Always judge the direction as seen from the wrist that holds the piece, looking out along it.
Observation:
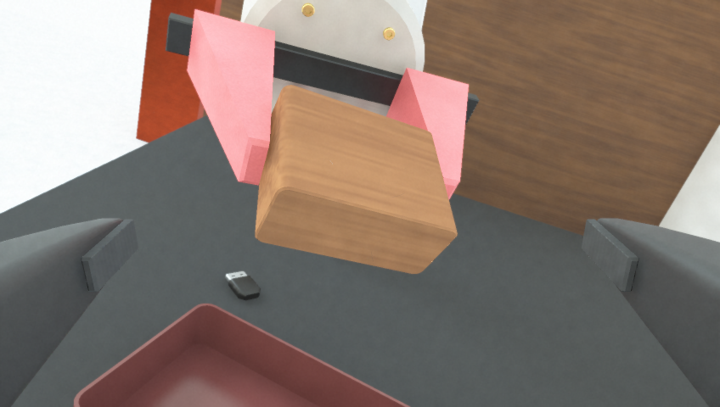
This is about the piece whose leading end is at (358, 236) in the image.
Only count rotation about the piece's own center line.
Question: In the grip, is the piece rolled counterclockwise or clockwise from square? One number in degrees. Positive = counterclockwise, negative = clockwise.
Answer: 6
